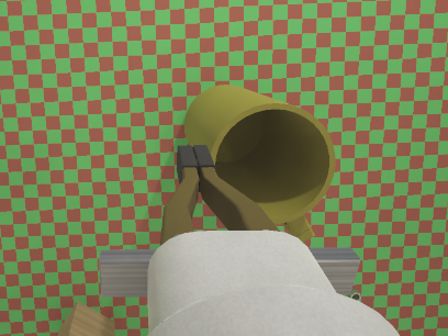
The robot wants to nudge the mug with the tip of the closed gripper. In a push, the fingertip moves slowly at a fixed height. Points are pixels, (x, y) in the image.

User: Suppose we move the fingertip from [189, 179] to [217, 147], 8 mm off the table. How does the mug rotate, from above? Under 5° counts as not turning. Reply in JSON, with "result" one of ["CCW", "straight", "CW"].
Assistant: {"result": "straight"}
